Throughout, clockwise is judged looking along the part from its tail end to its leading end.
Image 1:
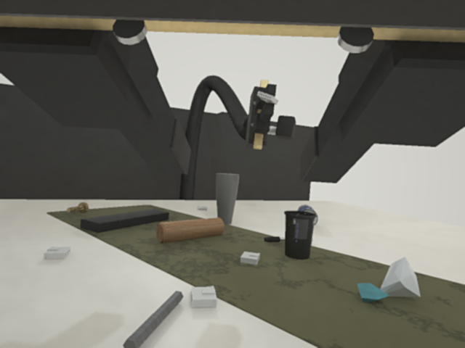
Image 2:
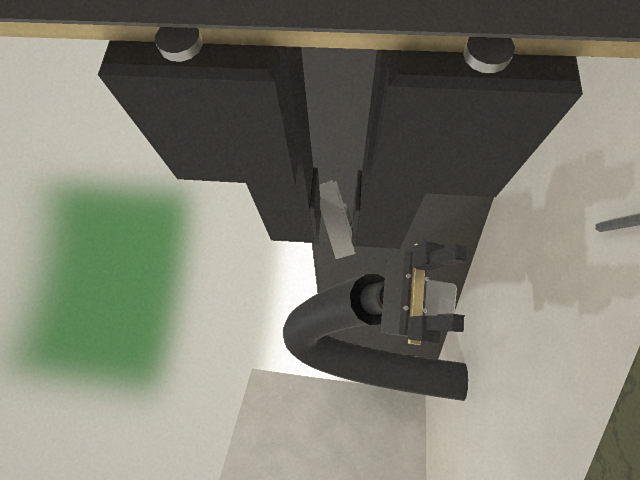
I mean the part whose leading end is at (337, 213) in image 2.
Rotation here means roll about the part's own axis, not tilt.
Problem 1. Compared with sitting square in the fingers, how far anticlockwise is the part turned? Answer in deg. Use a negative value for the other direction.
20
